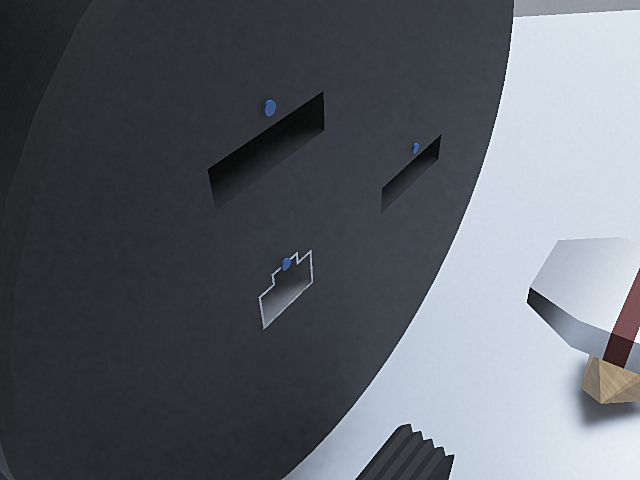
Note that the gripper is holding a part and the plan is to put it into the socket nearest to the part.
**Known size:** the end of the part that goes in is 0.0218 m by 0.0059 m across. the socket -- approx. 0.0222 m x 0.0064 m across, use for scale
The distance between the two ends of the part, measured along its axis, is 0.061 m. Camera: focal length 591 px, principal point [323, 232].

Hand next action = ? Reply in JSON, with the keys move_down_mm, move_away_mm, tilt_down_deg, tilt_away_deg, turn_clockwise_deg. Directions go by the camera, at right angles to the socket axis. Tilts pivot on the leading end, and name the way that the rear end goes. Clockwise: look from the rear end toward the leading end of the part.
{"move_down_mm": -7.0, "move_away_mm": 7.7, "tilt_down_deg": 5, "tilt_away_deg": 1, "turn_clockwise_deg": -1}
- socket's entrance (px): [412, 172]
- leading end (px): [542, 270]
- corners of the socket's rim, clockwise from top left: [382, 188], [441, 134], [438, 159], [380, 214]
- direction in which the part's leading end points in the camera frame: [-0.81, -0.31, 0.49]
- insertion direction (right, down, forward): [-0.79, -0.40, 0.47]
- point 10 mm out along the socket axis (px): [456, 190]
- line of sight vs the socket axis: 68°
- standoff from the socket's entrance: 31.6 mm
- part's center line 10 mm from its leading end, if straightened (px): [603, 297]
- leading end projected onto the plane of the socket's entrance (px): [383, 199]
